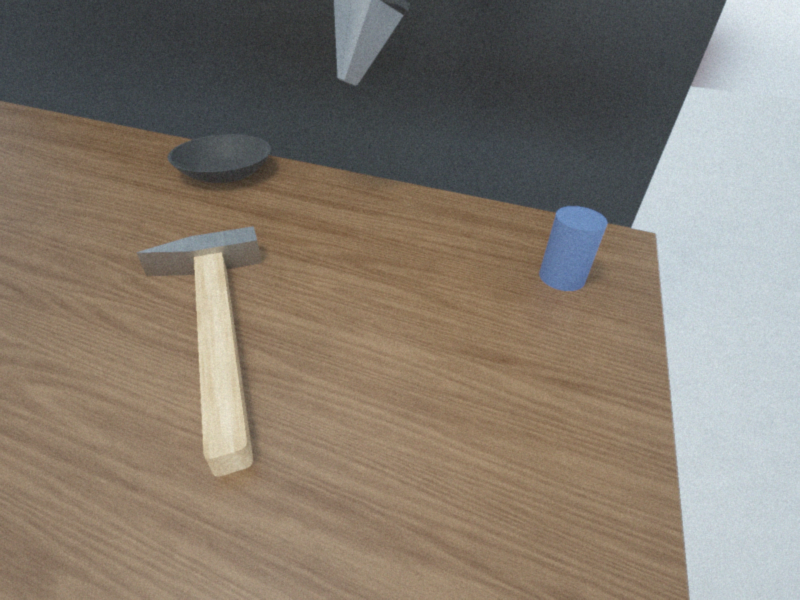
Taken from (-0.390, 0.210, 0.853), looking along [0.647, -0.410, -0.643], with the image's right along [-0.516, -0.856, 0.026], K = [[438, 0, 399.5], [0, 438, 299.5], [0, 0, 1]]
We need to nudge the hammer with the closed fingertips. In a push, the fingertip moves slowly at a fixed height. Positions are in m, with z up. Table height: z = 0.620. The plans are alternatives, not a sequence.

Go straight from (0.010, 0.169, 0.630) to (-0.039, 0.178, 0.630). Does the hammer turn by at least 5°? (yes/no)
no

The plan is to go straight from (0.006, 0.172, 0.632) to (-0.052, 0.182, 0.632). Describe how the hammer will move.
It slides along with almost no turn.

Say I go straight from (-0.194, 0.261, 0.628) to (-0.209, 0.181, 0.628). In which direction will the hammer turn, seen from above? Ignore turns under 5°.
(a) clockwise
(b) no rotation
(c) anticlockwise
c

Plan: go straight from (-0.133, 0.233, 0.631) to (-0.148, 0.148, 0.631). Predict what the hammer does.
It slides, and turns counterclockwise by about 40° (seen from above).

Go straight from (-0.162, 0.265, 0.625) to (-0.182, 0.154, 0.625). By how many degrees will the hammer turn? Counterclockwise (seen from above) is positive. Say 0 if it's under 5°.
33

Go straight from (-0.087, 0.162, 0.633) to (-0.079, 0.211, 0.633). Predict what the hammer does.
It slides, and turns clockwise by about 35° (seen from above).

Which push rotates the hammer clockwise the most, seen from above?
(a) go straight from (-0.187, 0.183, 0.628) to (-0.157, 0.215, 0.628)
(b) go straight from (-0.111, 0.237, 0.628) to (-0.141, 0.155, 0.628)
(a)

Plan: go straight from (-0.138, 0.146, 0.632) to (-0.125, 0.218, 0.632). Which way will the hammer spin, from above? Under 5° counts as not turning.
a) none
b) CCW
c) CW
c

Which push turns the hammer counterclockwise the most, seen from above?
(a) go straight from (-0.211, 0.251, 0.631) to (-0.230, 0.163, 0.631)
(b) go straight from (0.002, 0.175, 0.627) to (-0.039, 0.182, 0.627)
(a)
